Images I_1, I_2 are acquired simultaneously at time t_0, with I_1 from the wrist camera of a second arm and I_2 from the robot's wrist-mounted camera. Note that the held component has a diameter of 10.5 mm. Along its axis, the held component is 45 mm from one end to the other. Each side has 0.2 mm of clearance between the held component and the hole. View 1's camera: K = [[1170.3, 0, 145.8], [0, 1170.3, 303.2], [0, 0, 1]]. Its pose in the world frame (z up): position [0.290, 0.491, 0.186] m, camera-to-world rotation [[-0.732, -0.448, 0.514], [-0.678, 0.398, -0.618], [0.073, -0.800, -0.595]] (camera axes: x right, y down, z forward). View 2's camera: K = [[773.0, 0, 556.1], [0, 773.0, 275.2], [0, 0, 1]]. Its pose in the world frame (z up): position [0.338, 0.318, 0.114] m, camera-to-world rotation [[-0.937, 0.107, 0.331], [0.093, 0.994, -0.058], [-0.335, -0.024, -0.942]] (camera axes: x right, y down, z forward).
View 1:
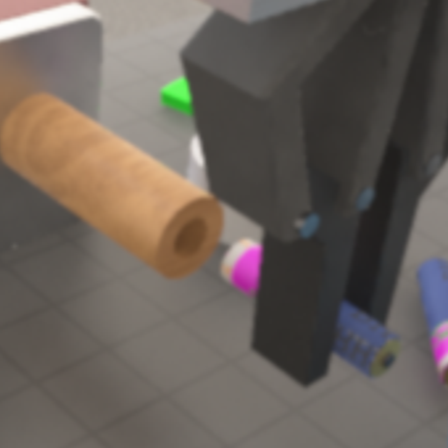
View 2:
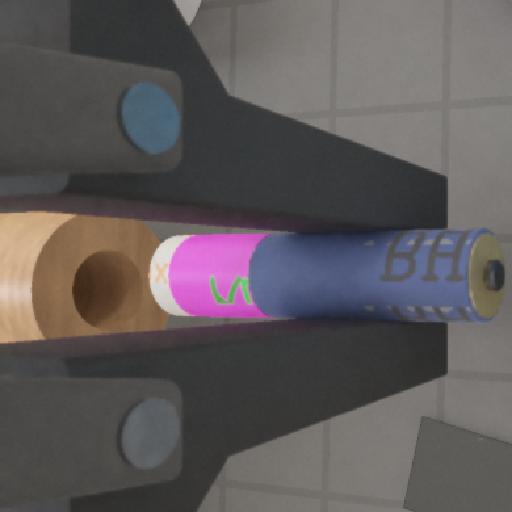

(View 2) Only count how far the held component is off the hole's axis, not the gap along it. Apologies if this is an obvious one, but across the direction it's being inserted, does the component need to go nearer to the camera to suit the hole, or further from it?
further
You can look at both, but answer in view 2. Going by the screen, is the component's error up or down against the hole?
The error is up on the screen.
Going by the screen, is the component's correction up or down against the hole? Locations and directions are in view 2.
The correction is down on the screen.
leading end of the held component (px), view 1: (236, 259)
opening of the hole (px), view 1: (190, 238)
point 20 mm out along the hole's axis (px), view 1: (250, 279)
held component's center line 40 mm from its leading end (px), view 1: (370, 348)
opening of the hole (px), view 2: (109, 289)
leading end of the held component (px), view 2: (180, 275)
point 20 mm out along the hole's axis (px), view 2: (225, 290)
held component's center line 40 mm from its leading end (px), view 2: (456, 275)
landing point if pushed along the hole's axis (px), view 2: (103, 275)
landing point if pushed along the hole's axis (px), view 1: (197, 232)
